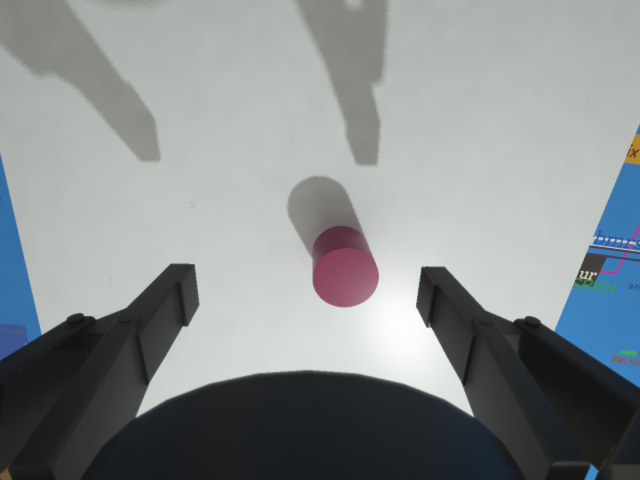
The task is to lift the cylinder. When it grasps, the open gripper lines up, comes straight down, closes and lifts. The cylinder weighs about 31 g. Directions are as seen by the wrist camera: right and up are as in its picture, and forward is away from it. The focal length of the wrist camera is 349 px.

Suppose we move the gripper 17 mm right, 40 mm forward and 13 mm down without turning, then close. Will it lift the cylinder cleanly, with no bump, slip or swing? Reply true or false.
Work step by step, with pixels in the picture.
Open fingertips: (253, 298) and (429, 299)
Their height above the table: 30 mm
Way in: clear.
The fingers overlap it by 5 mm from their tips.
Width at the pads: 33 mm
Once gripped, the pads press on it about 20° from head-on.
Weight: about 31 g
Center of mass: (343, 264), 12 mm horizontally from the middle of where it's gripped
The pads can hold that.
Answer: true
